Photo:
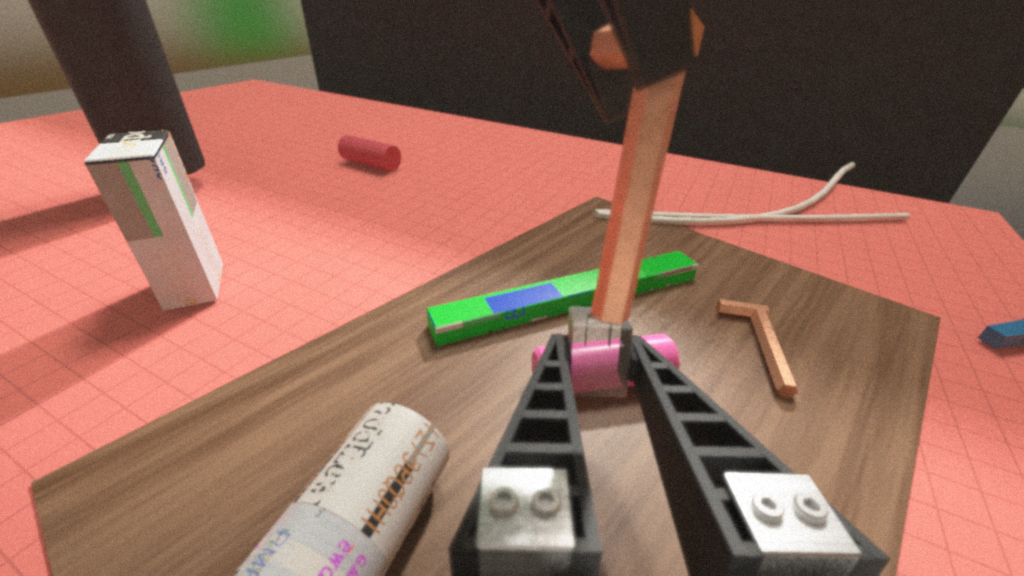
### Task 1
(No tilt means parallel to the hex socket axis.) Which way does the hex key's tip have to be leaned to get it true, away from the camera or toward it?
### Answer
Toward
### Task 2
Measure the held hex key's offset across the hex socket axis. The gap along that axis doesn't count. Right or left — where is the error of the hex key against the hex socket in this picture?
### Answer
Right
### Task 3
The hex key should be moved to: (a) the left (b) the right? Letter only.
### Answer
a
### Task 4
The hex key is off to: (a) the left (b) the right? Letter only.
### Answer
b
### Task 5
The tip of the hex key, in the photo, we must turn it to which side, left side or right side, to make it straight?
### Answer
right
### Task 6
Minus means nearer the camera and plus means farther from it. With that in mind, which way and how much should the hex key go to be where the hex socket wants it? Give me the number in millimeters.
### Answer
+40.0 mm
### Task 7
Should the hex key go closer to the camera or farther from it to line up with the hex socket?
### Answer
Farther
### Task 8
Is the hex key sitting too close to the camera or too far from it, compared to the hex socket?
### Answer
Too close
